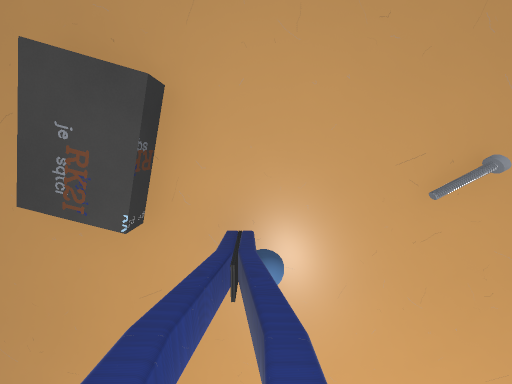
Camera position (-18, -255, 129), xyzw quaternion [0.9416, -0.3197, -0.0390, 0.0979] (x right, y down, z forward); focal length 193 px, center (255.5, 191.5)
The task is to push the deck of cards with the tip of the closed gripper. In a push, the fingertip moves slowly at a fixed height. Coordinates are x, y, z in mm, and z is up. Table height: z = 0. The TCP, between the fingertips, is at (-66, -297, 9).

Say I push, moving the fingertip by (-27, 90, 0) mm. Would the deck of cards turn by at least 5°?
No.

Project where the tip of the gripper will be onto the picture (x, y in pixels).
(115, 162)

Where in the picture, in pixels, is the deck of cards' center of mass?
(91, 145)

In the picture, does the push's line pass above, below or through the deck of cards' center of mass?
Through it

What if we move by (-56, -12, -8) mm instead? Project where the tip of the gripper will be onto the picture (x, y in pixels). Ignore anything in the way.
(193, 292)

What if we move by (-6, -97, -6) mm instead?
(311, 335)
